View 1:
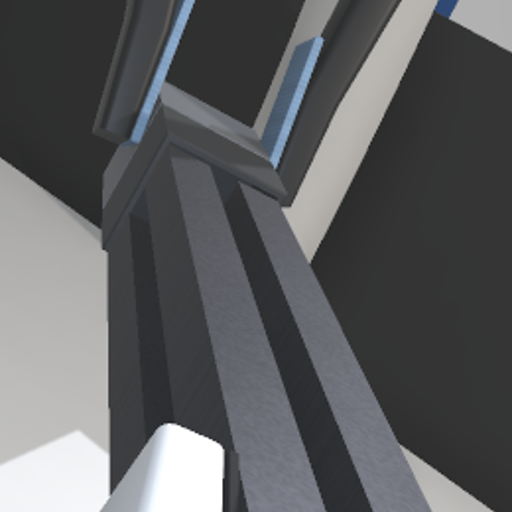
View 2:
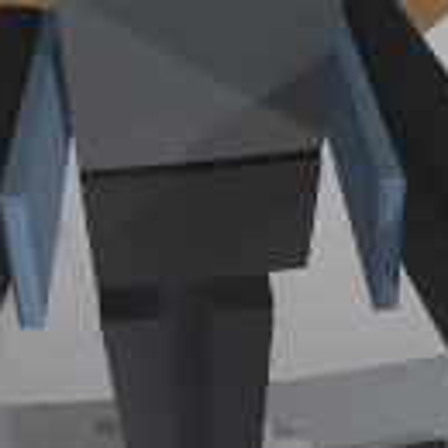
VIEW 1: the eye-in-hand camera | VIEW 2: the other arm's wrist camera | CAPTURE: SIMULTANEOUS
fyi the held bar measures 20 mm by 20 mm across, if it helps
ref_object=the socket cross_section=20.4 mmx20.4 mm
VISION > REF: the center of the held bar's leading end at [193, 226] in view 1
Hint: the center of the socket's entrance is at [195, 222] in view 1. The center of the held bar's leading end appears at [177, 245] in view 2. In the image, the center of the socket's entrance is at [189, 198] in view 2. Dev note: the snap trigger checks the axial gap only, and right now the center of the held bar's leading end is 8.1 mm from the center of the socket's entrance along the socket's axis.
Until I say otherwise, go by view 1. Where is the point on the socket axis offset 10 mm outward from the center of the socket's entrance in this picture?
[199, 241]
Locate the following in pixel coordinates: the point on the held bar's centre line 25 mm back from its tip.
[207, 284]
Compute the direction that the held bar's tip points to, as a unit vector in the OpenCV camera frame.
[-0.17, -0.34, 0.92]
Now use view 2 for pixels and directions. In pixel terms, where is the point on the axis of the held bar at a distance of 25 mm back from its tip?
[183, 337]
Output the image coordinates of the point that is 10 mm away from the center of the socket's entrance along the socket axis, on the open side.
[190, 243]
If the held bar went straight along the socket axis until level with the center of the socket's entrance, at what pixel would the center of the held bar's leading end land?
[176, 208]
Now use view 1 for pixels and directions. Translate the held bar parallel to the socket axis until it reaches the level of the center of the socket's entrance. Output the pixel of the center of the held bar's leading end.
[189, 211]
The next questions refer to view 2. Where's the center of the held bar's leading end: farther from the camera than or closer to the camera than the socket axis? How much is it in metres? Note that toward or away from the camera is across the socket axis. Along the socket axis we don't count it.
0.0014 m closer
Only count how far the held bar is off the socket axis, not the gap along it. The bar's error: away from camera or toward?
Toward the camera.
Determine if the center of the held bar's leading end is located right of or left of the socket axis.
left
